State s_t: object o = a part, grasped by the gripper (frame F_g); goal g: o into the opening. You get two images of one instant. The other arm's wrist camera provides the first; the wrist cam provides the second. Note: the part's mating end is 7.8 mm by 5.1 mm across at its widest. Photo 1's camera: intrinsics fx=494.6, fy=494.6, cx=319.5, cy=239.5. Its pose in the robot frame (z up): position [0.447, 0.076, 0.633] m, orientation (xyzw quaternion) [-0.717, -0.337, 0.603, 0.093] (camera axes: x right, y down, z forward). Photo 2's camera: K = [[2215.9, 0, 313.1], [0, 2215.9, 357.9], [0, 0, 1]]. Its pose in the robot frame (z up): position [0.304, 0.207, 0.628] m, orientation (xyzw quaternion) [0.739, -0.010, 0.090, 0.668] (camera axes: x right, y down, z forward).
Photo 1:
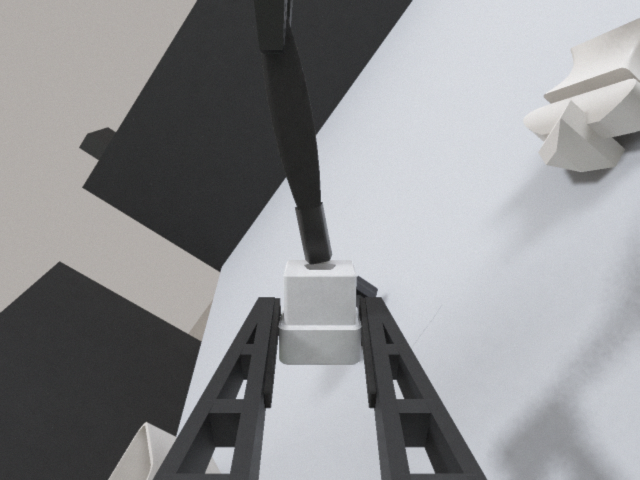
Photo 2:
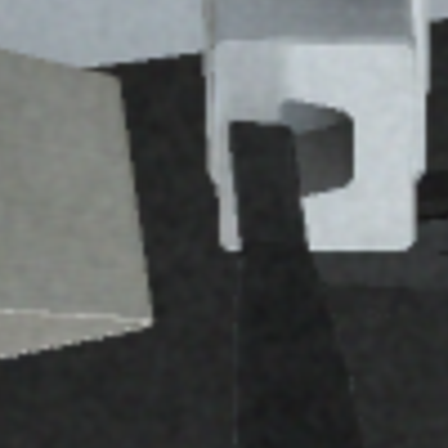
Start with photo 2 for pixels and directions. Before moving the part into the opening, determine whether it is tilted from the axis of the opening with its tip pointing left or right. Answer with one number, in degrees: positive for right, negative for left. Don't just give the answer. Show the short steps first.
Tip at (262, 156)
30 mm back along its center line: (294, 410)
If it were straight, that would be at (254, 348)
The difference has a component of 41.0 px right
At about 14.66 px/mm, that's 41.0 / 14.66 = 2.8 mm
Its back end leans asin(2.8 / 30) = 5° that way, so its tip points left
So: -5
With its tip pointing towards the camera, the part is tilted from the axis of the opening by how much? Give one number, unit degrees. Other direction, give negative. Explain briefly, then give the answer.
If it were straight, the part would be seen about 26° from end-on
It's seen about 36° from end-on
Its back end leans 36 - 26 = 10° farther from the camera, so its tip points closer to the camera
So: 10
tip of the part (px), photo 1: (319, 260)
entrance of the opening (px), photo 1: (319, 267)
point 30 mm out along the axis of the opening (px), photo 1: (319, 153)
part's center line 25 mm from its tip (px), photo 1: (302, 171)
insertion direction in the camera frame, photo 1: [0.00, 0.98, 0.21]
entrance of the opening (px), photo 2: (316, 149)
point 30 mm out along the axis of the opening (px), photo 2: (316, 340)
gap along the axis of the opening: 0.8 mm
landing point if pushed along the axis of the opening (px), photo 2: (263, 151)
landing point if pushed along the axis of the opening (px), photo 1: (319, 263)
